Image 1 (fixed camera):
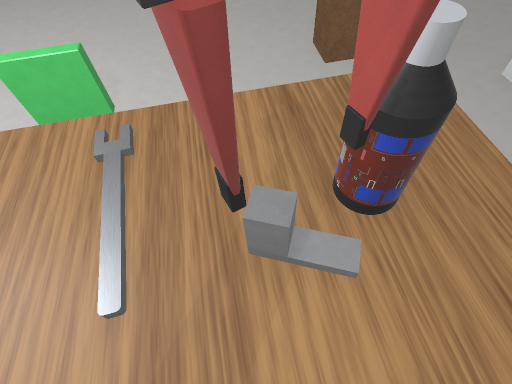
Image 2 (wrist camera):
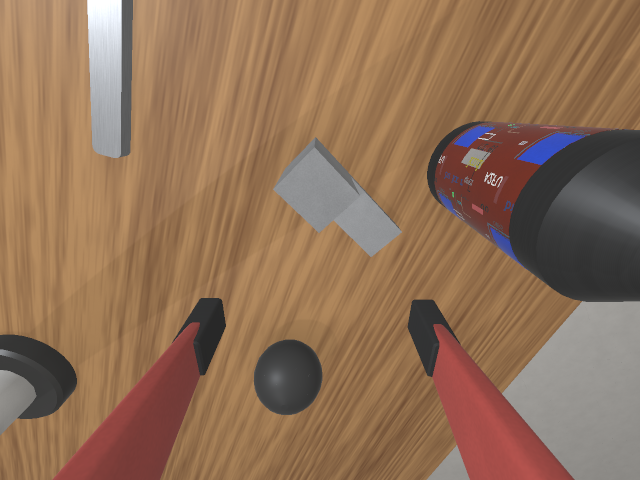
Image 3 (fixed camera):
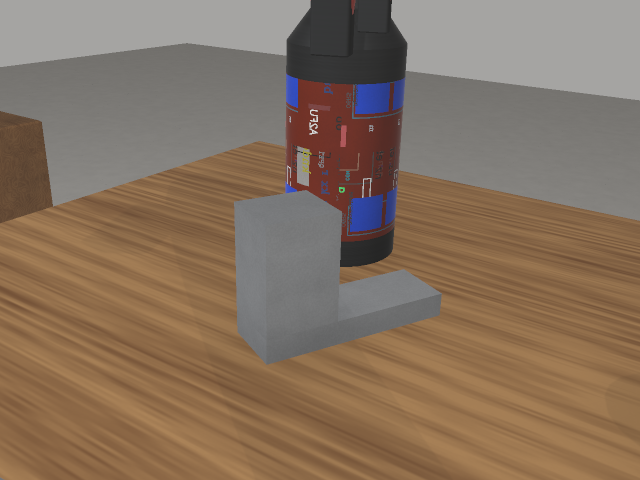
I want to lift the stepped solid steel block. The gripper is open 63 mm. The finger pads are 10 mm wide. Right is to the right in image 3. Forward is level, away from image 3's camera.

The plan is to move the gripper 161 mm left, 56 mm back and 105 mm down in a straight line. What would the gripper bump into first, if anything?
Nothing
